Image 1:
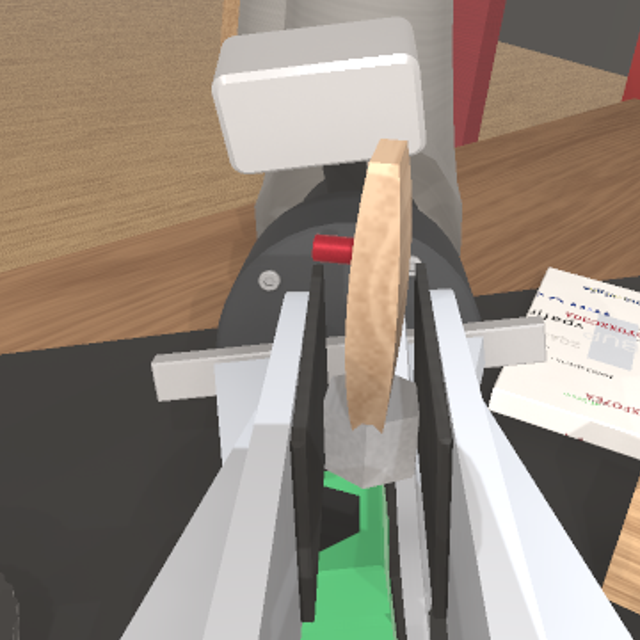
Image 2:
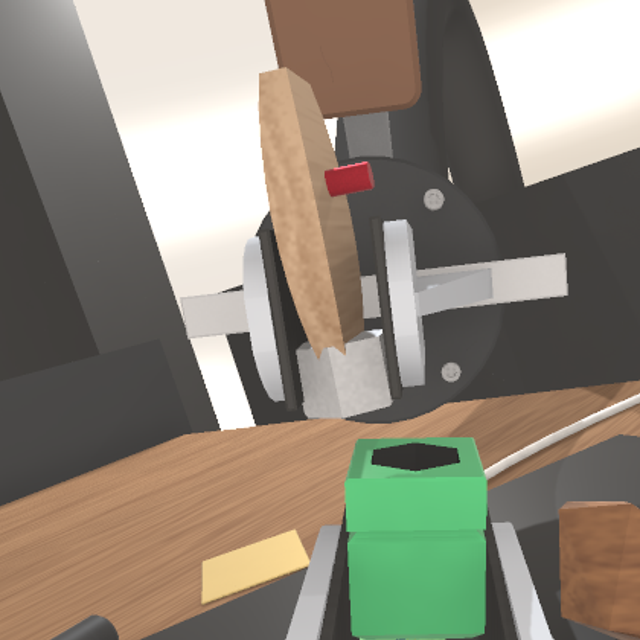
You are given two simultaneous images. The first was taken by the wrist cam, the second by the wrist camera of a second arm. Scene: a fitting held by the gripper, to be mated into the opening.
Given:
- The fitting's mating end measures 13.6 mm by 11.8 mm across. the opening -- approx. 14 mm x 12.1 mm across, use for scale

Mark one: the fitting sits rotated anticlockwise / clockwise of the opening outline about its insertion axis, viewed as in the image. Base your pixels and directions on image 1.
clockwise
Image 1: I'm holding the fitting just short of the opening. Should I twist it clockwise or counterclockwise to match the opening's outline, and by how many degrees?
Counterclockwise, 8 degrees.
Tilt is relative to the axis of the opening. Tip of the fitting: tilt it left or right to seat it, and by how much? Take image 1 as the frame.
Right by 9°
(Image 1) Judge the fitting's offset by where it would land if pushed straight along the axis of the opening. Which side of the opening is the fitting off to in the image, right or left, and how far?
Right, 8.3 mm
